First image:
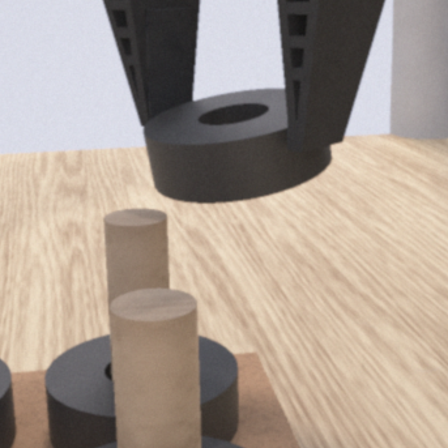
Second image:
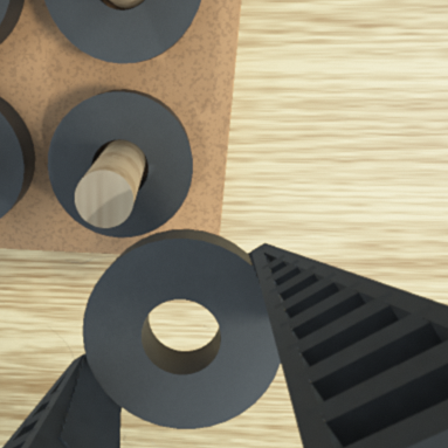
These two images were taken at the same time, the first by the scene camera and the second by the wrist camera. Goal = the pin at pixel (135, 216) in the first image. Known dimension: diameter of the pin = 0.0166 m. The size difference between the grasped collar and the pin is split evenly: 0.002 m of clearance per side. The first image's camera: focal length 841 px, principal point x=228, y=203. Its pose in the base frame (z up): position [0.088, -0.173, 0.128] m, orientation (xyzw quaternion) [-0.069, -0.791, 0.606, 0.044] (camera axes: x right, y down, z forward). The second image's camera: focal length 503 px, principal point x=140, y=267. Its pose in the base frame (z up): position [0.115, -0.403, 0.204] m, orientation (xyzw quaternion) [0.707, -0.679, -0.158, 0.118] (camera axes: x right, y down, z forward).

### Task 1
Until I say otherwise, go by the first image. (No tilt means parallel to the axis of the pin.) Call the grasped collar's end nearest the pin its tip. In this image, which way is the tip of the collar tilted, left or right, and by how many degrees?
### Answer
Right, 9 degrees
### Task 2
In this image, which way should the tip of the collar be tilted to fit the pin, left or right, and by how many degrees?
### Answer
Left, 9 degrees
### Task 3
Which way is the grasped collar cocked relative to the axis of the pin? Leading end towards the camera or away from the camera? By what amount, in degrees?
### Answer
away, 6 deg
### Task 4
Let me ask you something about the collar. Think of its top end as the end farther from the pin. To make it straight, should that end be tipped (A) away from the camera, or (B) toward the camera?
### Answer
A
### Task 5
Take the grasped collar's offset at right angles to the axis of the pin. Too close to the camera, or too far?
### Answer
Too far.
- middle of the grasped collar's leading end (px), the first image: x=242, y=168
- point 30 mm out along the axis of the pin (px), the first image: x=130, y=101
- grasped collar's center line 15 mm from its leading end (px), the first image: x=234, y=119
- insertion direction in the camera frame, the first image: [0.01, 0.96, 0.26]
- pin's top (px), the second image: x=104, y=199
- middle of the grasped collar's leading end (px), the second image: x=184, y=317
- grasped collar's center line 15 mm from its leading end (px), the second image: x=181, y=335
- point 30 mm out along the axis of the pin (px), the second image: x=86, y=233
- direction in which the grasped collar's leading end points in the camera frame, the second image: [0.14, -0.22, 0.97]
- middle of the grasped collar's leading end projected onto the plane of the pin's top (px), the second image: x=183, y=308
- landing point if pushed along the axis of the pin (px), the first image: x=242, y=187
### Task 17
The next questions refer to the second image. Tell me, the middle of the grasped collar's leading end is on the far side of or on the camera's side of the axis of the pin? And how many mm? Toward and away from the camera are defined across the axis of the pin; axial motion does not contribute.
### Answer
far side, 29.9 mm
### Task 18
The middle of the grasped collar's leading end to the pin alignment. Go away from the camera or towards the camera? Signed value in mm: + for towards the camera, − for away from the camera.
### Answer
29.9
